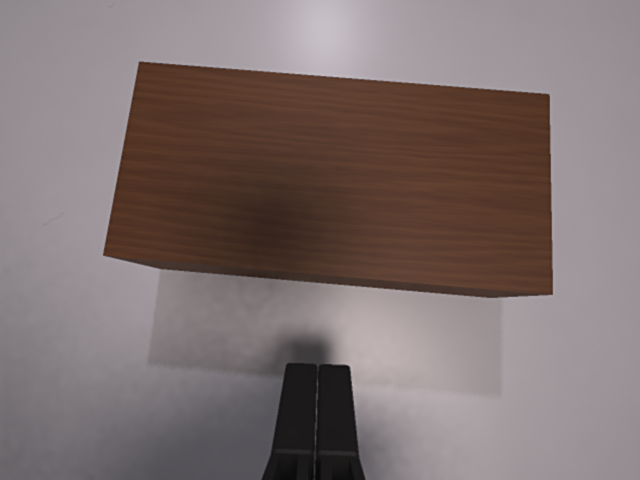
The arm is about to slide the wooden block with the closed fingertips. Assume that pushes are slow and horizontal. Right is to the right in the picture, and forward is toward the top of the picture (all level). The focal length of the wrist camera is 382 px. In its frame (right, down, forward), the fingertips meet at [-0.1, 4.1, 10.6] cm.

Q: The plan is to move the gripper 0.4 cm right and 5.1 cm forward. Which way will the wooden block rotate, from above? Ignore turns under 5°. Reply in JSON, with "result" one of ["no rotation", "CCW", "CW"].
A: {"result": "no rotation"}
